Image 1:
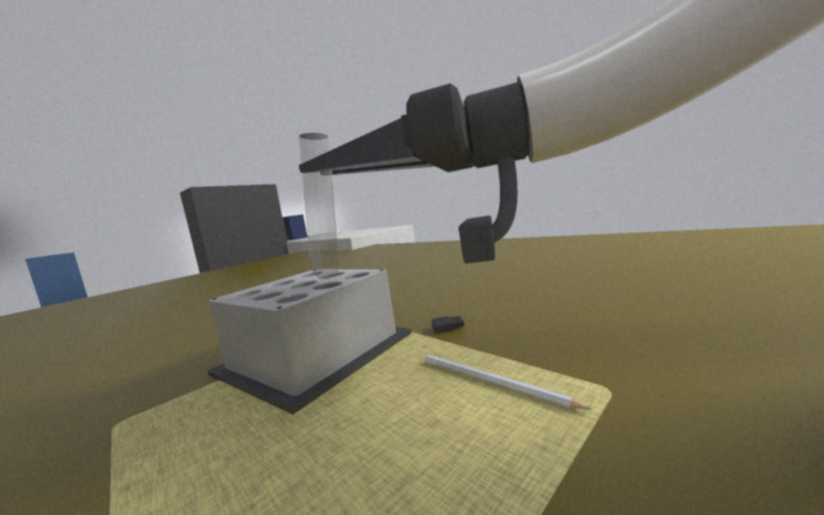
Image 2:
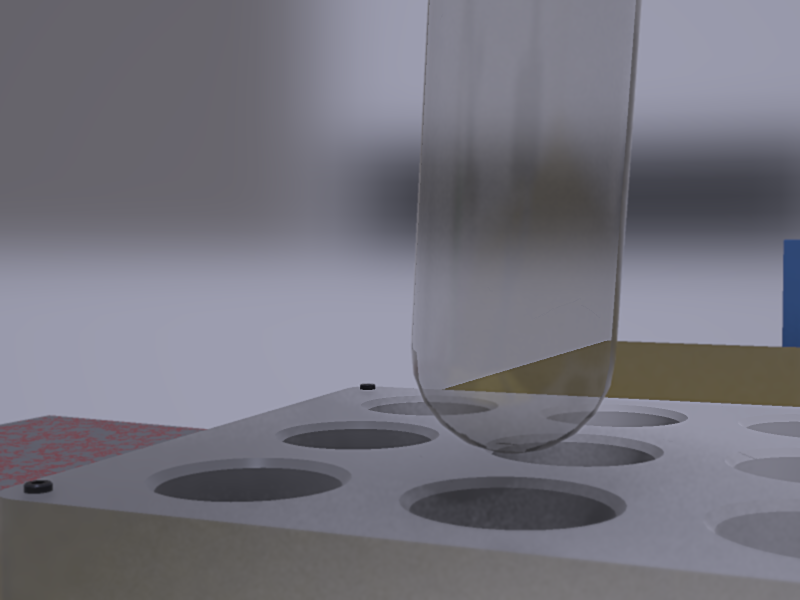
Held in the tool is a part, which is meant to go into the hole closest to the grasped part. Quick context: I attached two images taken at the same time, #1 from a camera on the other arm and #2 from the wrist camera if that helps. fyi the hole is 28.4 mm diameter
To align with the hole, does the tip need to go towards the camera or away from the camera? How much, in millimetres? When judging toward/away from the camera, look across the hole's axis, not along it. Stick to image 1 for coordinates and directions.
away, 1 mm
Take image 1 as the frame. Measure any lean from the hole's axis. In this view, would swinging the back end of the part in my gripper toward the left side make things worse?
No
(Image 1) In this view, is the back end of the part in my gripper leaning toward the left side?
No
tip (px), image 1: (326, 278)
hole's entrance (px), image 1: (327, 285)
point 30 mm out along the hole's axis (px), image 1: (322, 256)
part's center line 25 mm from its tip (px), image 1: (324, 254)
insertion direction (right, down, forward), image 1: [0.14, 0.98, 0.16]
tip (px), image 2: (506, 448)
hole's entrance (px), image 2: (511, 500)
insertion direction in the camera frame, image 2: [0.00, 1.00, 0.04]
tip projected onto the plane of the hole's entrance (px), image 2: (506, 501)
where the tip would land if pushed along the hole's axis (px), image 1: (327, 285)
